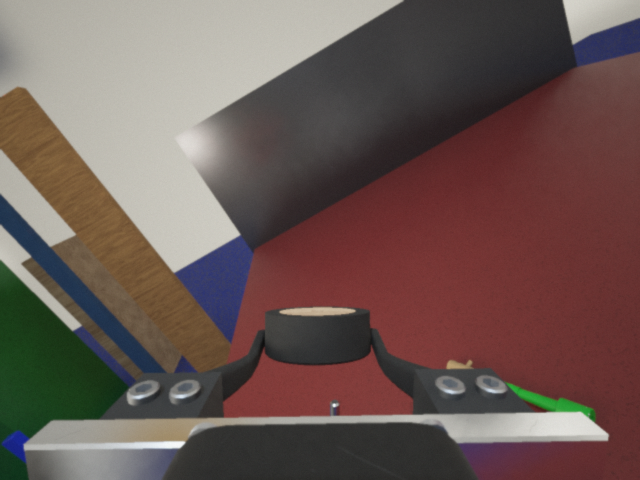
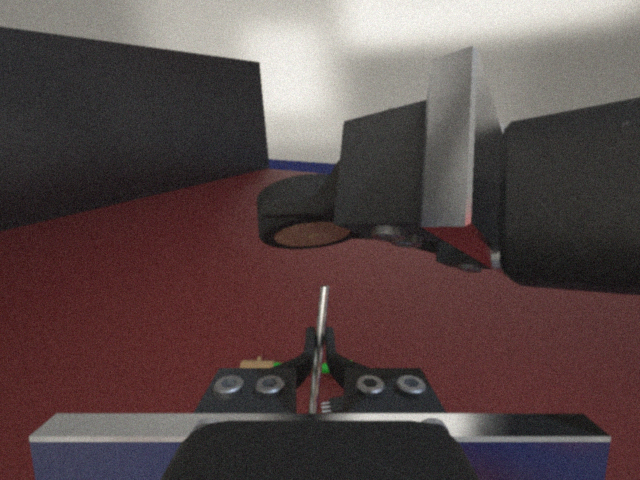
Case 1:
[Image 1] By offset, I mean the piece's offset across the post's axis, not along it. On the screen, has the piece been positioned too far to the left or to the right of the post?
It has been positioned too far to the left.
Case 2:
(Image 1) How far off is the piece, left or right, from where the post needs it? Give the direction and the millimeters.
5.5 mm left
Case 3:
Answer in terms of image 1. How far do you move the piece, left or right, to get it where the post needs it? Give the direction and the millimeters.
5.5 mm right
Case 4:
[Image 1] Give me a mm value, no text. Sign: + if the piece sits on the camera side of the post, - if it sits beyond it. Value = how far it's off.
-3.2
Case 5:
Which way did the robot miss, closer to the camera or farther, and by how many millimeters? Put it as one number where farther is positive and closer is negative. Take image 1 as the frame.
+3.2 mm
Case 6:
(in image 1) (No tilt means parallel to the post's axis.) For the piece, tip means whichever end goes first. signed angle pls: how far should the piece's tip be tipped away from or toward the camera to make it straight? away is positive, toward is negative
+15°
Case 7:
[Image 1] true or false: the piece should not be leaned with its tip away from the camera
false
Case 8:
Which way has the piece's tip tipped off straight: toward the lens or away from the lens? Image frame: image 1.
Toward the lens, by 15°.
